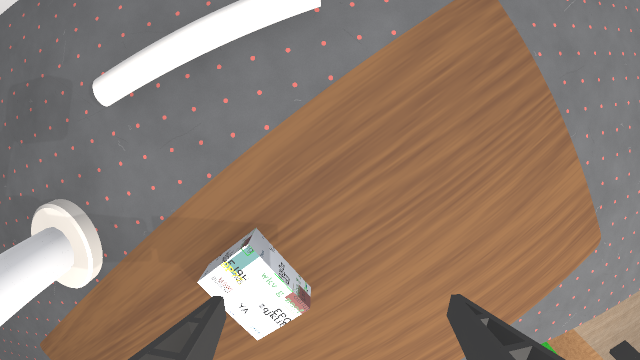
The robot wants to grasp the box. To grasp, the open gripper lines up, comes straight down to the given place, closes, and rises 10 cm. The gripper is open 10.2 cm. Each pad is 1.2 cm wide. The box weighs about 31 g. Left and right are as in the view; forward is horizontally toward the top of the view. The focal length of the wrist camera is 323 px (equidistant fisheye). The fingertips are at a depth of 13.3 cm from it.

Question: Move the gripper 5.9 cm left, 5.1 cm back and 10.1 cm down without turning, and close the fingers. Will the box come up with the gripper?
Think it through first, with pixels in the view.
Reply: Open fingertips: (195, 283) and (320, 289)
Their height above the table: 1.9 cm
Way in: clear.
The fingers overlap it by 1.3 cm from their tips.
Width at the pads: 8.3 cm
Once gripped, the pads press on it about 25° from head-on.
Weight: about 31 g
Center of mass: (256, 286), 0.0 cm horizontally from the middle of where it's gripped
The pads can hold that.
Answer: Yes.

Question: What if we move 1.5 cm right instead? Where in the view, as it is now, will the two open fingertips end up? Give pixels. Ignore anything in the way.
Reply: (257, 309) and (476, 301)

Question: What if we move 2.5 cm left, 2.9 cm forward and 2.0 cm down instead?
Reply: (180, 229) and (393, 233)

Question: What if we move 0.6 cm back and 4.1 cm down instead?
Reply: (244, 274) and (422, 274)

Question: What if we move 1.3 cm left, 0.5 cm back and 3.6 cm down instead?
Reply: (220, 277) and (403, 279)
